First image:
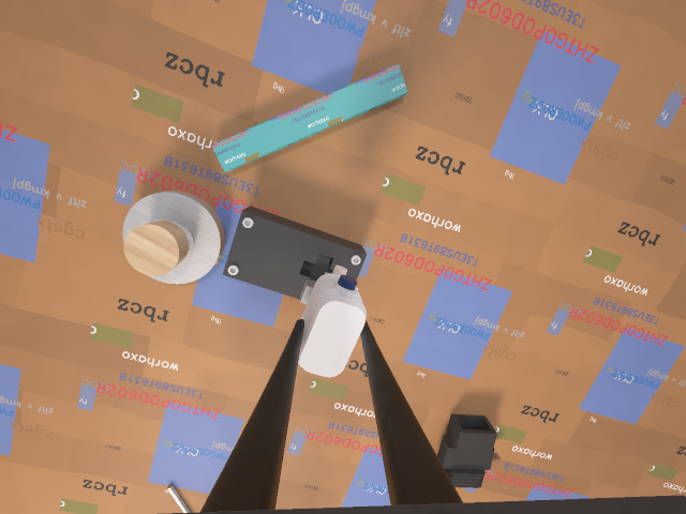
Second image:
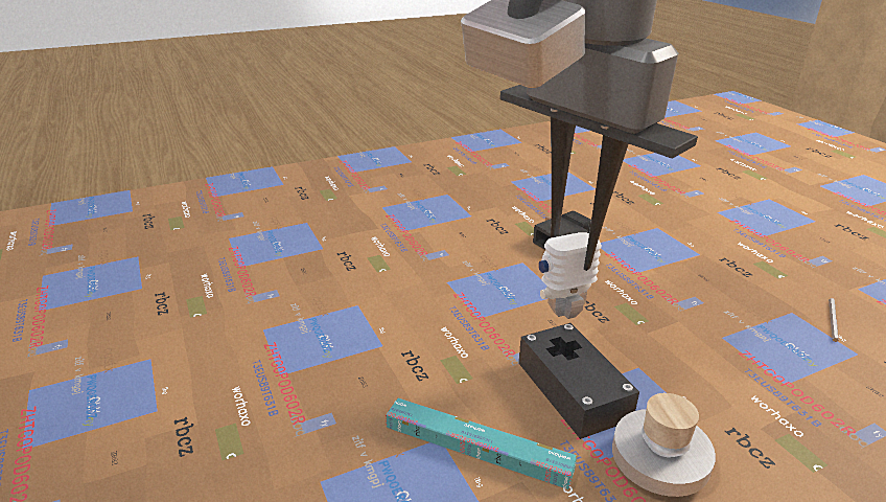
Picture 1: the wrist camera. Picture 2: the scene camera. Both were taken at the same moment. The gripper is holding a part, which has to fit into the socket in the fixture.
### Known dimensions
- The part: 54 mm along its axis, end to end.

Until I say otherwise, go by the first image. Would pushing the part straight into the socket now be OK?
No. Tilt the part's tail end 2.3 degrees left, pivoting on its tip. Move the part 2.0 mm left and 0.6 mm away from the camera. Then guide it straight in.
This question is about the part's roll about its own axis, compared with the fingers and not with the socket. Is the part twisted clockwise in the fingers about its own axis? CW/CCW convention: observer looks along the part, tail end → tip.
Yes
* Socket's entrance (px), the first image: (320, 273)
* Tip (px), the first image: (324, 289)
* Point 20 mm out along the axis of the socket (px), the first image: (320, 284)
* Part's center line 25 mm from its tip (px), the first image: (327, 309)
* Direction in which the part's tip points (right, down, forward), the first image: [-0.11, -0.29, 0.95]
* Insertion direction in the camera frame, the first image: [-0.07, -0.26, 0.96]
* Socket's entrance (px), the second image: (564, 348)
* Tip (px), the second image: (565, 312)
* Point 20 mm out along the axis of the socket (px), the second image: (567, 325)
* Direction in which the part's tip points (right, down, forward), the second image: [0.00, 0.88, 0.47]
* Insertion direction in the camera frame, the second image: [-0.01, 0.86, 0.51]
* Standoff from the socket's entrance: 30.3 mm
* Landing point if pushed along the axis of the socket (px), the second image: (561, 347)
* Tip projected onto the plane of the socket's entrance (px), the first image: (323, 272)
